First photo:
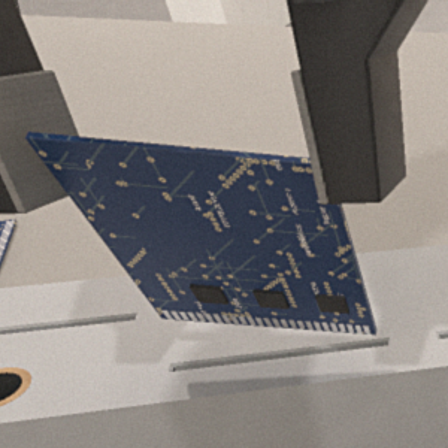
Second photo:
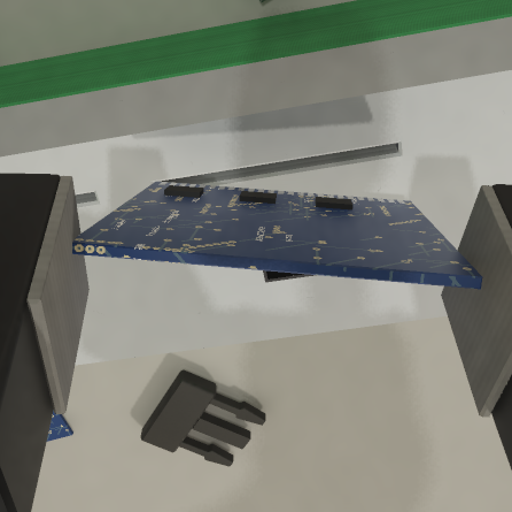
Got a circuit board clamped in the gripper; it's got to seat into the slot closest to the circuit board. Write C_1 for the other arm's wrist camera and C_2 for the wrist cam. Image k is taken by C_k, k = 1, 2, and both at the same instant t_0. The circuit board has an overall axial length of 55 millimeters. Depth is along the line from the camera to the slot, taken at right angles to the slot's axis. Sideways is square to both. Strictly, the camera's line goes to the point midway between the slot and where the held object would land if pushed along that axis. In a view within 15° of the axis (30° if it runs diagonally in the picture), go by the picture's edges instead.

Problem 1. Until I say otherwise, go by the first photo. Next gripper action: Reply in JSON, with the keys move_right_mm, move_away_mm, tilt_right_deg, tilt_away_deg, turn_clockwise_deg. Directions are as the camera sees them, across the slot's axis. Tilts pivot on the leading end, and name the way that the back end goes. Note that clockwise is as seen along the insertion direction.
{"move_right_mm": 0.3, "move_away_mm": -2.6, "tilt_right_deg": 5, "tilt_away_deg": 18, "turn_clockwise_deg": -13}

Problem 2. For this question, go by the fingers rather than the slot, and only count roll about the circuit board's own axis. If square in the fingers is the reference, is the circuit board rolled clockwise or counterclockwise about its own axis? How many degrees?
2 degrees clockwise
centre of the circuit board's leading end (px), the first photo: [271, 324]
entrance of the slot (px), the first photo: [282, 354]
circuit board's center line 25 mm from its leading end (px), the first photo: [236, 258]
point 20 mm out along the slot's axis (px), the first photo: [259, 287]
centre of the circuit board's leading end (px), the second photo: [281, 194]
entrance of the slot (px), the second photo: [274, 168]
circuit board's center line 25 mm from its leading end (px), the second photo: [277, 218]
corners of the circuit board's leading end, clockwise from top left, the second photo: [159, 181], [407, 200], [406, 208], [158, 188]
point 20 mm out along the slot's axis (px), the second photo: [276, 215]
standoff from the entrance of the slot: 8 mm
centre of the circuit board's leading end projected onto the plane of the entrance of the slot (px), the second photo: [280, 178]
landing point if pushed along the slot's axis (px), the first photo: [279, 348]
